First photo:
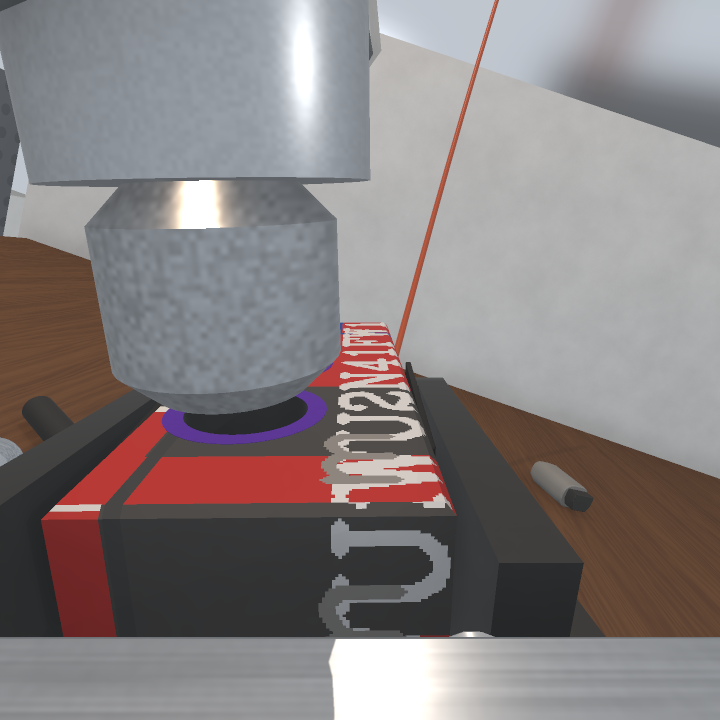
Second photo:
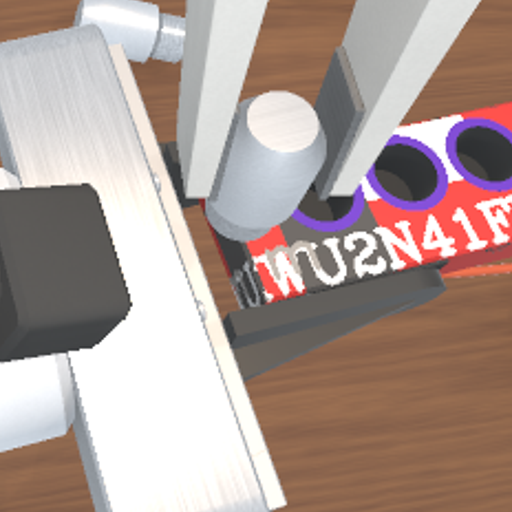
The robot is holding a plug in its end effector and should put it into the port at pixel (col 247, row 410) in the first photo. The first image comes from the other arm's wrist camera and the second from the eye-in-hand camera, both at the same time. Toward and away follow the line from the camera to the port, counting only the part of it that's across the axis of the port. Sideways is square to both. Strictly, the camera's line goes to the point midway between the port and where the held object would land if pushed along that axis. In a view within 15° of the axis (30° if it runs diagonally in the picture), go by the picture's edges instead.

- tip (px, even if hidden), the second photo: [238, 213]
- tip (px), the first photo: [235, 382]
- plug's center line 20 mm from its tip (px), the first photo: [203, 79]
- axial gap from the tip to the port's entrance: 13.1 mm
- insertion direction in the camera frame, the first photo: [0.00, 0.96, 0.26]
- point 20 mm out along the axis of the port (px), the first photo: [237, 262]
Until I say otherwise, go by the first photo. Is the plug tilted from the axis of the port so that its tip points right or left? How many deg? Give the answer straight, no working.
right, 2°
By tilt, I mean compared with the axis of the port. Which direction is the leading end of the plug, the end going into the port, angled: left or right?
right
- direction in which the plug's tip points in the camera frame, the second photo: [-0.02, 0.45, 0.89]
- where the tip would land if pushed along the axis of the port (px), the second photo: [223, 236]
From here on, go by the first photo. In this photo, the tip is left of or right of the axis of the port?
left
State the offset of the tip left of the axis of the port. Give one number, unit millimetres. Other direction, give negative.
1.0
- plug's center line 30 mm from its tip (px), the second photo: [270, 147]
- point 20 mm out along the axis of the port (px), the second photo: [352, 152]
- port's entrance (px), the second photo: [321, 191]
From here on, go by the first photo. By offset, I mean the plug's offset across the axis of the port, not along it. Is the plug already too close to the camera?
Yes
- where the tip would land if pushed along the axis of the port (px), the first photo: [245, 535]
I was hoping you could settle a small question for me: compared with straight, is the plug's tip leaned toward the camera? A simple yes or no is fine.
No
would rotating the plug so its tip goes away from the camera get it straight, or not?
no
